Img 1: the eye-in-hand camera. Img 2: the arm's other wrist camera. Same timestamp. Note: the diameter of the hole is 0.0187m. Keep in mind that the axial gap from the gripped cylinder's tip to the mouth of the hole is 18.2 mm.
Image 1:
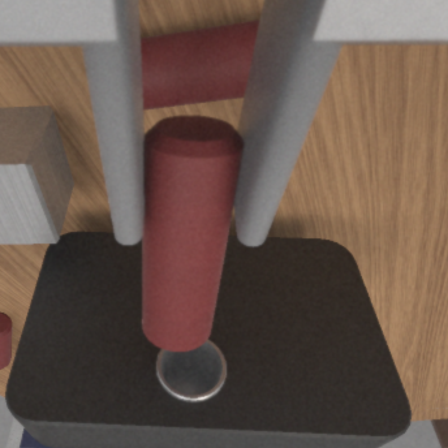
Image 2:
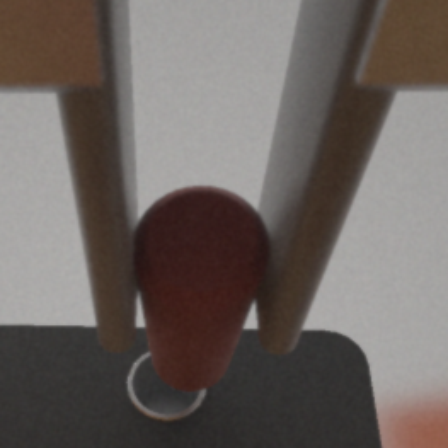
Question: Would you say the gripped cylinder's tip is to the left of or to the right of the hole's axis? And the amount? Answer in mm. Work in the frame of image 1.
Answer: 5.7 mm left
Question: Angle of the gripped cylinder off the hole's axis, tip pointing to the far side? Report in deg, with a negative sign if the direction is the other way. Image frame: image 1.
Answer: -12
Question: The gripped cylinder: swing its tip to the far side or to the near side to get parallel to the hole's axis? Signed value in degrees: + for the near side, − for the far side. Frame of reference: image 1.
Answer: -12
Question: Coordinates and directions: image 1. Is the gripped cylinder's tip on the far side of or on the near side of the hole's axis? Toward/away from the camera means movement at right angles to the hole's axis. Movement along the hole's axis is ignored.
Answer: Far side
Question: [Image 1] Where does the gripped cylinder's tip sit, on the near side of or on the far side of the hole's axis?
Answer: Far side
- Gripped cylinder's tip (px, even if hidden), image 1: [176, 329]
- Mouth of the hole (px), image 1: [191, 364]
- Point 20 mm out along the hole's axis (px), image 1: [197, 332]
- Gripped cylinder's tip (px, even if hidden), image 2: [190, 355]
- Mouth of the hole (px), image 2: [166, 382]
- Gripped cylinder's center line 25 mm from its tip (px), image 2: [193, 317]
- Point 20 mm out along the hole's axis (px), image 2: [166, 345]
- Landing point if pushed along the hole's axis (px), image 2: [187, 387]
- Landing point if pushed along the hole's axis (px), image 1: [173, 359]
